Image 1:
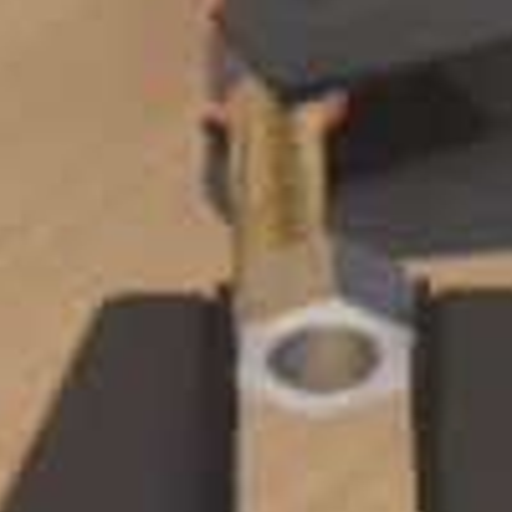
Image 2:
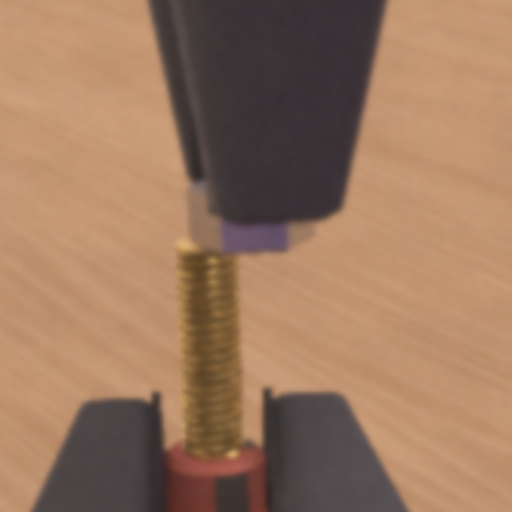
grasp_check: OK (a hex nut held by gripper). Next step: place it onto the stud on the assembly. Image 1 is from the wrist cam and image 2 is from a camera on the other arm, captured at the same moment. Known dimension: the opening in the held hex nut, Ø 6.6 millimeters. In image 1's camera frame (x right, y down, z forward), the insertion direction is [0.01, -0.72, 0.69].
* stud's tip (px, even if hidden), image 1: (275, 326)
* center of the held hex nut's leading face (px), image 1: (319, 290)
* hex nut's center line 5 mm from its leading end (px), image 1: (323, 358)
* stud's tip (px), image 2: (206, 242)
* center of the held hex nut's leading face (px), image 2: (252, 241)
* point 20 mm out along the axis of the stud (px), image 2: (198, 12)
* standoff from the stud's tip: 0 mm
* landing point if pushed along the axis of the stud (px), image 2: (252, 245)
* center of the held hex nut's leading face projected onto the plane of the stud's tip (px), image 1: (319, 285)
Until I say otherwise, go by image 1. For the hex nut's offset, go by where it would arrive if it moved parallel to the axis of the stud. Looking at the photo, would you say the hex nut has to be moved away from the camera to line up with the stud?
Yes
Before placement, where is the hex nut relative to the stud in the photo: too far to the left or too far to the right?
It's too far to the right.
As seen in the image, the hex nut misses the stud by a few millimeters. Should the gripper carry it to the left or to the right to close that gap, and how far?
To the left, 3 mm
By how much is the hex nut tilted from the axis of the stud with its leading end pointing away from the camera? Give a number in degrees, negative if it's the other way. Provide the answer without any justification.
-1
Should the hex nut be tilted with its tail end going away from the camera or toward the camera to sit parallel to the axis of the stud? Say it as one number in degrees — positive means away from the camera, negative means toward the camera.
-1
